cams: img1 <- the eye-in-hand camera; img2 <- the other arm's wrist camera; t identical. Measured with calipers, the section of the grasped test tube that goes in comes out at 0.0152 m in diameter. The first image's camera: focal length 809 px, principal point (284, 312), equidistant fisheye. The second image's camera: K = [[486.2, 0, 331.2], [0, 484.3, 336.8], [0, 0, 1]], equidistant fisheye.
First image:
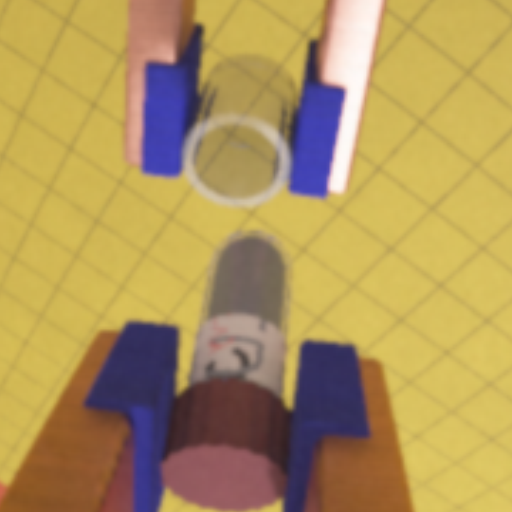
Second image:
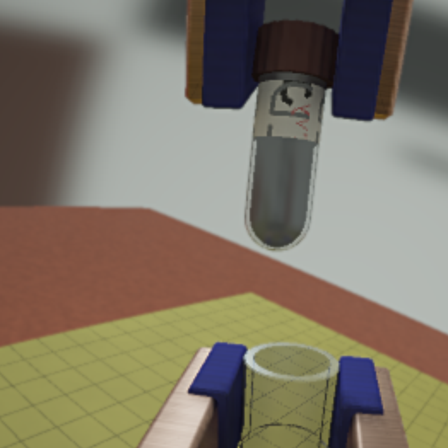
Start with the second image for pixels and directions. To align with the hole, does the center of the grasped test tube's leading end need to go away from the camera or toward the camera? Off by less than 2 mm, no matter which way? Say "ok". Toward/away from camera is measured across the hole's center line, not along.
ok
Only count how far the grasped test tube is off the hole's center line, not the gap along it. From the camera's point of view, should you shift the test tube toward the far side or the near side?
The near side
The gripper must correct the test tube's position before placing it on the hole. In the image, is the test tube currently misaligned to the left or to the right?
To the left
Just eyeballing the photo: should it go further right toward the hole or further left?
It should go further right.
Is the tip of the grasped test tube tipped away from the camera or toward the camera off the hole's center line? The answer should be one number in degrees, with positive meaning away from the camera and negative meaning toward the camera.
-4
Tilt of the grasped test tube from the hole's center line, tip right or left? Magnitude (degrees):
0 degrees
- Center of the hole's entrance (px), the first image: (235, 162)
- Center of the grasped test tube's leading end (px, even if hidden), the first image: (254, 244)
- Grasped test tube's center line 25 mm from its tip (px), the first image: (241, 345)
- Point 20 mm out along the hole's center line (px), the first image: (224, 217)
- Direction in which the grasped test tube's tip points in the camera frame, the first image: [0.06, -0.73, 0.68]
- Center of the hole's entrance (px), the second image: (292, 359)
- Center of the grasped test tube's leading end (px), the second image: (274, 250)
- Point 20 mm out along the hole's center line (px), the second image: (300, 279)
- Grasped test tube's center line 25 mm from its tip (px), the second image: (285, 142)
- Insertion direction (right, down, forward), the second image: [-0.12, 0.94, 0.33]
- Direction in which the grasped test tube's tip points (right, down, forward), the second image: [-0.11, 0.96, 0.26]
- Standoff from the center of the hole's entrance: 26.0 mm
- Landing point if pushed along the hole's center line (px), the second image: (265, 355)
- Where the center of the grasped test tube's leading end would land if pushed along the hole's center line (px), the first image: (265, 169)
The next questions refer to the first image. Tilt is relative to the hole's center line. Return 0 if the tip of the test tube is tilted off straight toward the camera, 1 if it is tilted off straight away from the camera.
0
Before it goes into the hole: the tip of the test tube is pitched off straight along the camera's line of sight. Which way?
Toward the lens
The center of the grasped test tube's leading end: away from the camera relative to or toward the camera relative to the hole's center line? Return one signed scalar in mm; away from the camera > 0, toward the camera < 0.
0.4
